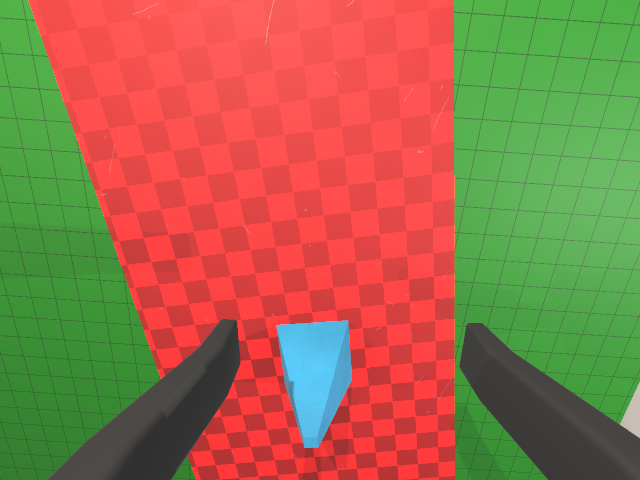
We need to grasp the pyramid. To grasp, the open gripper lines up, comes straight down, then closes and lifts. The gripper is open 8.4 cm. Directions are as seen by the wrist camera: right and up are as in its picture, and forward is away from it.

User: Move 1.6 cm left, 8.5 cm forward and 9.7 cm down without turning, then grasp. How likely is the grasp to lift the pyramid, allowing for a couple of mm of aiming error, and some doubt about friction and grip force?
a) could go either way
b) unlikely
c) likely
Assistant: b

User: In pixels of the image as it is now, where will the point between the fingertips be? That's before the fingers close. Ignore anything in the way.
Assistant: (313, 447)

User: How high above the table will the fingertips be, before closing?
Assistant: 4.8 cm

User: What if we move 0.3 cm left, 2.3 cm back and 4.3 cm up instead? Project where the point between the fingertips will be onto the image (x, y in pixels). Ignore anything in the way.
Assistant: (349, 227)

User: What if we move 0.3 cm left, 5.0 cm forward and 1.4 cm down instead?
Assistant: (335, 339)

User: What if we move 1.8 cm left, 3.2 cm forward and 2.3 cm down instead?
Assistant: (305, 370)

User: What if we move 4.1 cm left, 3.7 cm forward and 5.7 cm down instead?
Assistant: (260, 432)

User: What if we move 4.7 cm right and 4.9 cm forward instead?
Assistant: (429, 313)

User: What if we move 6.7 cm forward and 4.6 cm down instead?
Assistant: (339, 382)
